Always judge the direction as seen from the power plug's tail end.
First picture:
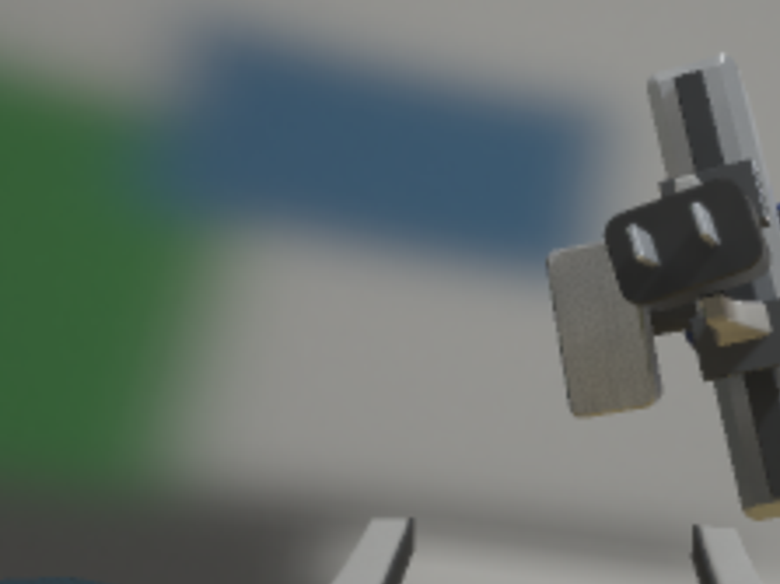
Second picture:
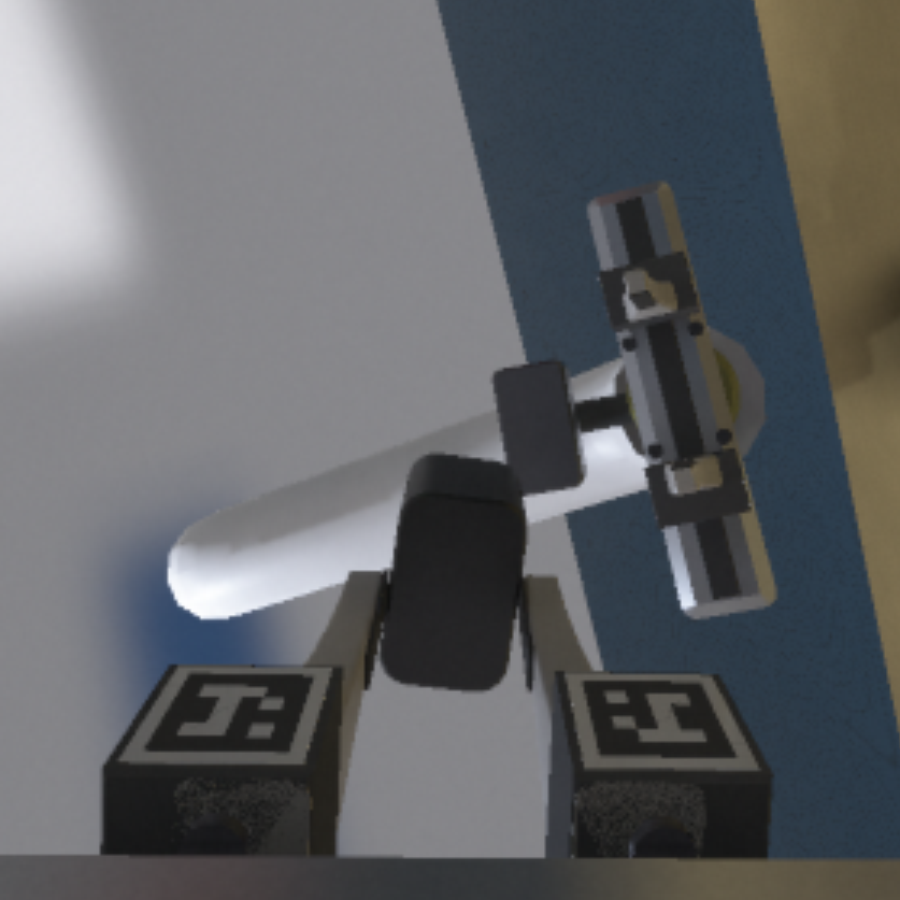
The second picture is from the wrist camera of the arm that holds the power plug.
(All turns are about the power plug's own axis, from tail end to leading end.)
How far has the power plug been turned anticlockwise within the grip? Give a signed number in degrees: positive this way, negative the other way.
-6
